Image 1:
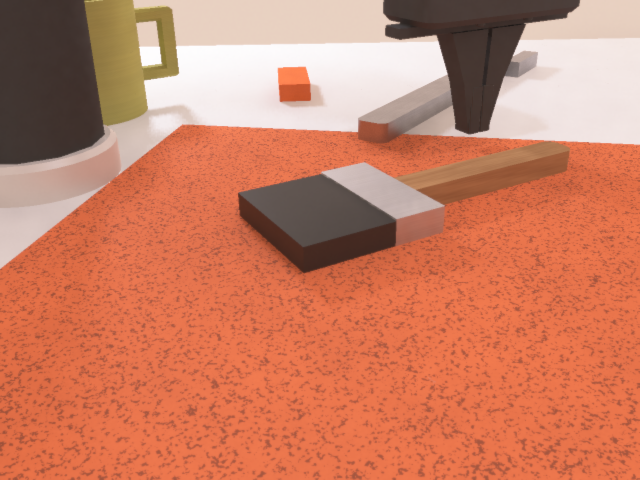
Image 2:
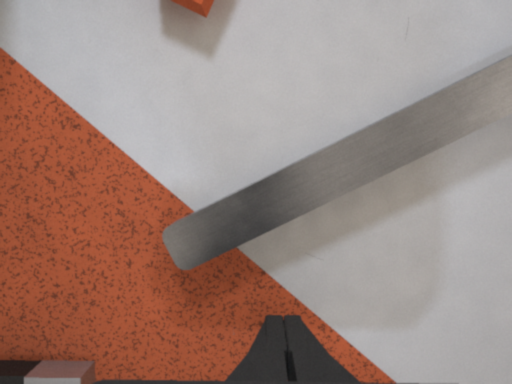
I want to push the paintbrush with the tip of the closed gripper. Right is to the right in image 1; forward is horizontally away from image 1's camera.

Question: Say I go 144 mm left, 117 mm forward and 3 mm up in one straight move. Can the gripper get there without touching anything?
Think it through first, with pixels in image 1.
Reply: Path of the gripper's tip: (471, 129) to (251, 81)
Height above the table: 9 mm to 12 mm
After 36 mm, a finger hits the wrench at (405, 113).
Answer: No.
